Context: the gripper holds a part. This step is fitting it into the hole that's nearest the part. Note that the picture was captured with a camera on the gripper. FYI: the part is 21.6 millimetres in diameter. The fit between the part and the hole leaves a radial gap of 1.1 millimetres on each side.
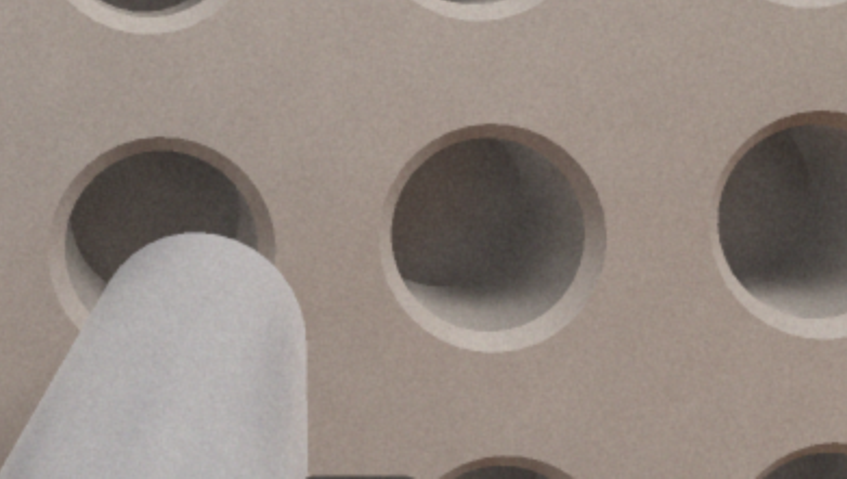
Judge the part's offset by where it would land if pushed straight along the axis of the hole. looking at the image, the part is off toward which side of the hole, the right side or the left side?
the right side

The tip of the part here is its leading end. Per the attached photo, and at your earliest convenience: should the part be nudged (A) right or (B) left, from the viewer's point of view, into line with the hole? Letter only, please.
B

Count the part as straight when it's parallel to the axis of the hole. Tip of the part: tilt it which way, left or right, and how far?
9° to the left

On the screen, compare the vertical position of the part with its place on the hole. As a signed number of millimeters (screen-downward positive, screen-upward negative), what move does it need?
-4 mm
